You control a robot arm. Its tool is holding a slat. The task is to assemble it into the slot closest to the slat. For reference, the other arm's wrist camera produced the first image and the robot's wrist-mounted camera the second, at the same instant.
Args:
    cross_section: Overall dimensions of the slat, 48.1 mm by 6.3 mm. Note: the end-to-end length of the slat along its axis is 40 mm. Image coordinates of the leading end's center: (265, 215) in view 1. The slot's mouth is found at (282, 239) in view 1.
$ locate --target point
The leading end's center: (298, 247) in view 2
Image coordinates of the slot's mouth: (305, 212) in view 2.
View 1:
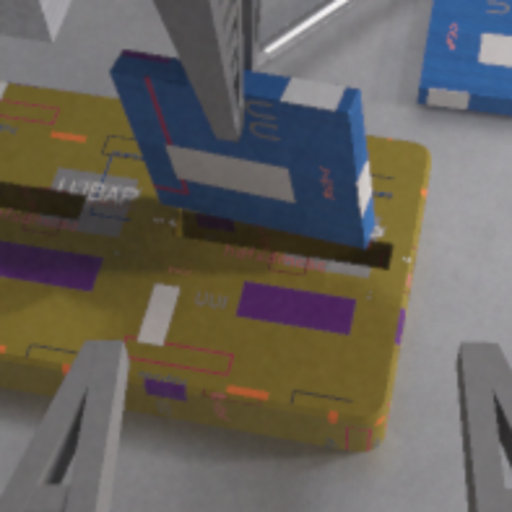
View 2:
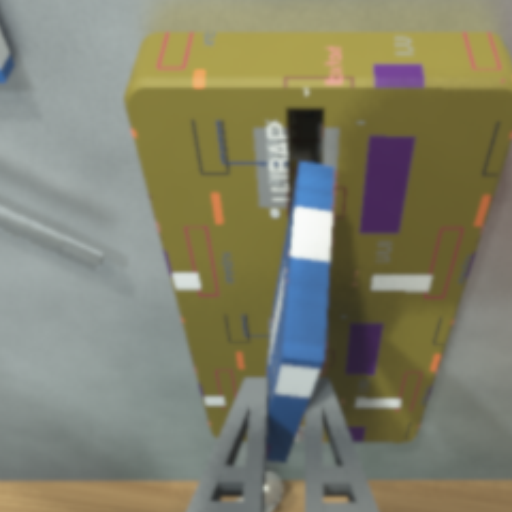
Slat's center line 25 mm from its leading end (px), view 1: (245, 135)
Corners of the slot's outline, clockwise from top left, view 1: (180, 209), (393, 243), (388, 269), (172, 235)
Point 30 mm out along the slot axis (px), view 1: (276, 155)
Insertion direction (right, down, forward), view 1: [0.01, 0.48, 0.88]
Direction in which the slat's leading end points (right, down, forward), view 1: [0.12, 0.54, 0.84]
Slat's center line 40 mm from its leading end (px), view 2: (284, 420)
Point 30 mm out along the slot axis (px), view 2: (303, 321)
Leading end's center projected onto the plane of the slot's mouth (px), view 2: (299, 226)
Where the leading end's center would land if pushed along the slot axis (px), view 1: (266, 231)
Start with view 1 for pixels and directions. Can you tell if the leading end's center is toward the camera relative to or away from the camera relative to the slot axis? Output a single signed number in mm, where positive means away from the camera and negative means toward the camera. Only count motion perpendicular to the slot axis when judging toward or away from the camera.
2.3
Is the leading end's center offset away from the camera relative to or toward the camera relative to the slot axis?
Away
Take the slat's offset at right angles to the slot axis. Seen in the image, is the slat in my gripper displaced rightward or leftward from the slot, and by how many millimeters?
Leftward, 3.3 mm
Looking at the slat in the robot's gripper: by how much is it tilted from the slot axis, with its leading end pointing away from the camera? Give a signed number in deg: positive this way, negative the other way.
-5
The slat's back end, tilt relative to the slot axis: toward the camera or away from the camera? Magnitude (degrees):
Away, 5 deg
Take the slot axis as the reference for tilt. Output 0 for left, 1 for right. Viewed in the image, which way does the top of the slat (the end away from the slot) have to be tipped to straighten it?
1
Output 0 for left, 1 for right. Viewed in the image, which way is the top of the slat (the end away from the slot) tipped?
0
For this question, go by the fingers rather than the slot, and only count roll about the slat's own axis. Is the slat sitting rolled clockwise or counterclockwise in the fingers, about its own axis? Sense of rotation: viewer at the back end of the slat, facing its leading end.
Clockwise
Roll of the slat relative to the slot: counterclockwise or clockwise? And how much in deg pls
Clockwise, 8 deg
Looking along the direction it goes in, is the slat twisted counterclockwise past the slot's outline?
No.
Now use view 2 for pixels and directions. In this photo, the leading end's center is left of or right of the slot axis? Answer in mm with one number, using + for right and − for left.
-1.2
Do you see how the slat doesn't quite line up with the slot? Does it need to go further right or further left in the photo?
It needs to go further right.
